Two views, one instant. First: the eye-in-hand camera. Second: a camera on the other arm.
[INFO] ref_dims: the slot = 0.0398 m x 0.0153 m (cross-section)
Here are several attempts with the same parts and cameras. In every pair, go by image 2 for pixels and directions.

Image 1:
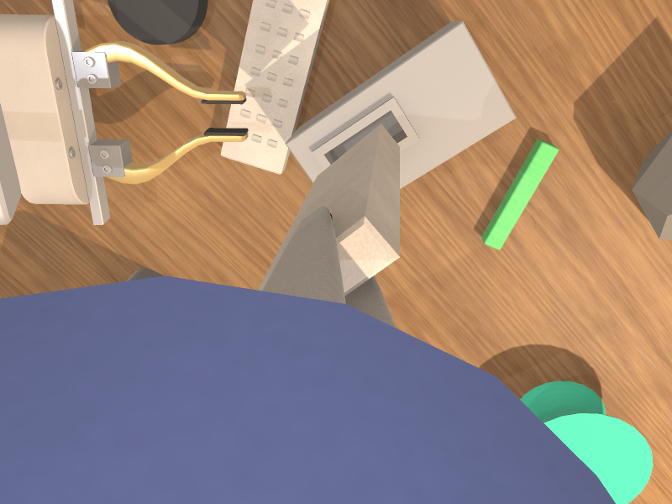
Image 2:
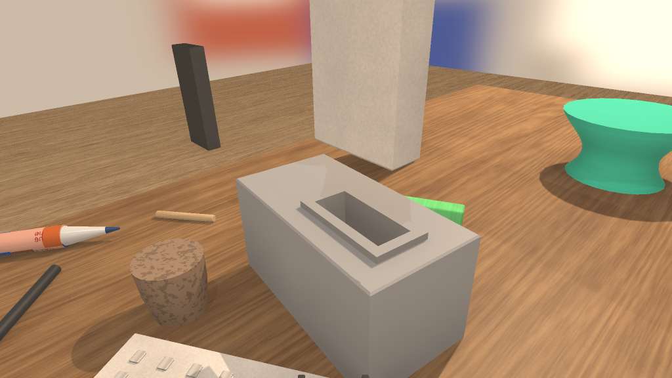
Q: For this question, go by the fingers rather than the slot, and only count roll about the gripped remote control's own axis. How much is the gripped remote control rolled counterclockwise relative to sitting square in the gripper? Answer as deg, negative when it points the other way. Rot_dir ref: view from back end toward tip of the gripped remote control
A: 5
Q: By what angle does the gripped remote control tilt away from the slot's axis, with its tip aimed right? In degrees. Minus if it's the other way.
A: -1
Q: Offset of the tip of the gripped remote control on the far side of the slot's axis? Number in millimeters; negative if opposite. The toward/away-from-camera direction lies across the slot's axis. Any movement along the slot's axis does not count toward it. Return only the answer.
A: -2

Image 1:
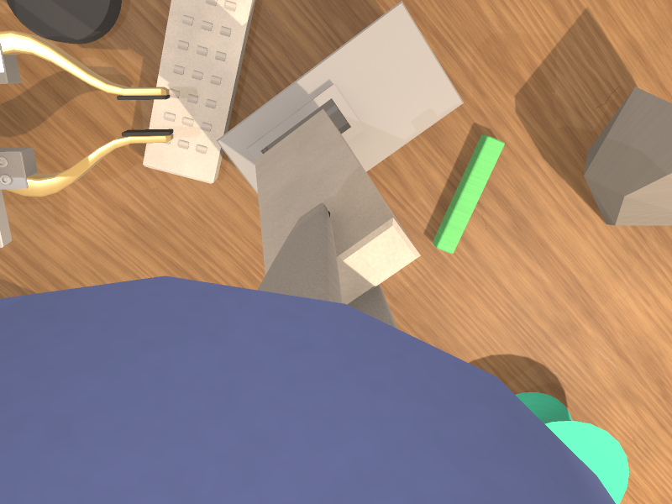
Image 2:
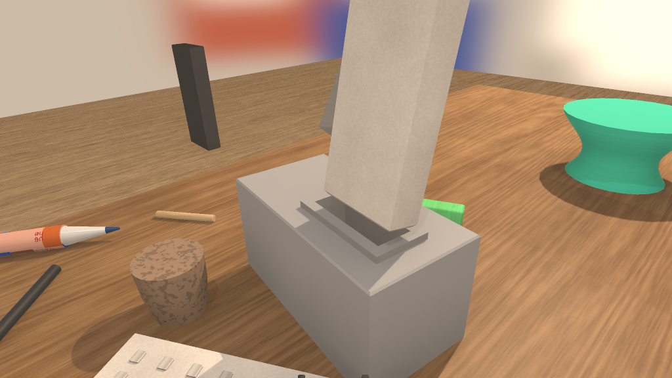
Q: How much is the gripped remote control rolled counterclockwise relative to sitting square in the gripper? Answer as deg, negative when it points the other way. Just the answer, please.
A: 1
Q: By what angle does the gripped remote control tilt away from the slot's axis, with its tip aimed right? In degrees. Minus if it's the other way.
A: -9
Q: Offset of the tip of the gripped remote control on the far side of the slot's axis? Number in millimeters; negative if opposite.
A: -4
